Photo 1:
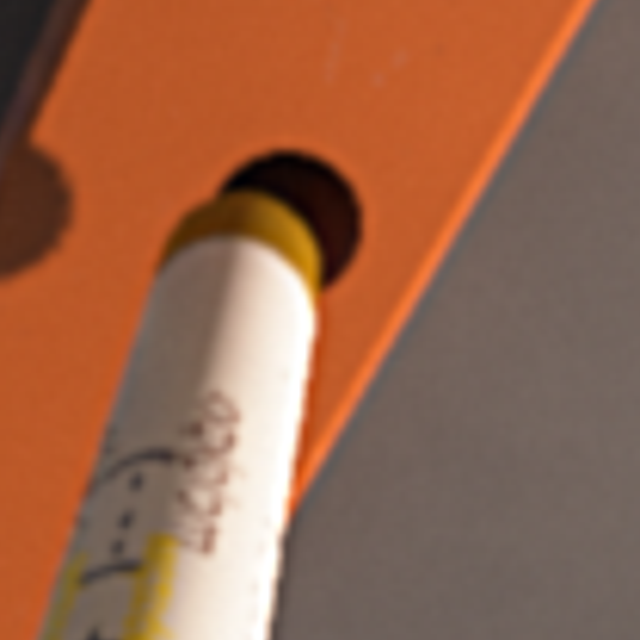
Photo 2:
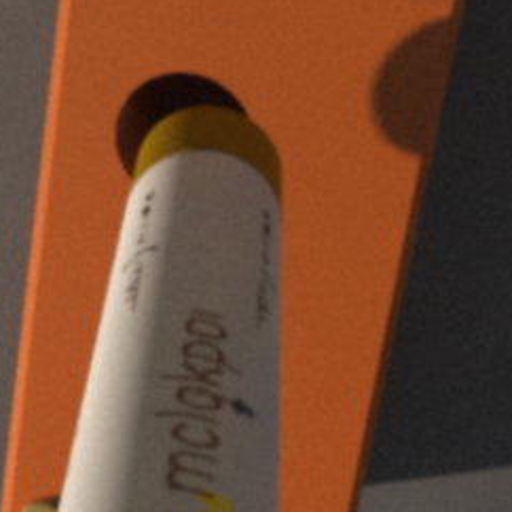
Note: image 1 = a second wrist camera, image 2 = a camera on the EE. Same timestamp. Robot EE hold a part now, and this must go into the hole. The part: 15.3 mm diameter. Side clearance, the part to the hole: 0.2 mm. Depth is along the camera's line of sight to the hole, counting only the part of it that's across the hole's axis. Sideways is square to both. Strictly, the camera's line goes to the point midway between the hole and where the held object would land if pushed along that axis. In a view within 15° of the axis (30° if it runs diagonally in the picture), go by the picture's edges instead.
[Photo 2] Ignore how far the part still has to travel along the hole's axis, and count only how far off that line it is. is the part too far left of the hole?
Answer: no
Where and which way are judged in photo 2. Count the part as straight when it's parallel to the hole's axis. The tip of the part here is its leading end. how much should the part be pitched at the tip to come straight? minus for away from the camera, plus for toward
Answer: -2°
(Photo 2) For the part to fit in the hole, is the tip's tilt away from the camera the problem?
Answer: No
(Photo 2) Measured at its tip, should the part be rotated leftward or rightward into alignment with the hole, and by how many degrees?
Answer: Rightward, 6°
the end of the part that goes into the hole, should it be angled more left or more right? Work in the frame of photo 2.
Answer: right
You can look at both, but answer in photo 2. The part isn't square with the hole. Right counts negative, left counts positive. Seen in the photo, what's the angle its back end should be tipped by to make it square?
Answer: 6°
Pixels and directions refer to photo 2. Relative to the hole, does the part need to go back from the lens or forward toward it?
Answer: Back from the lens, 2.0 mm.
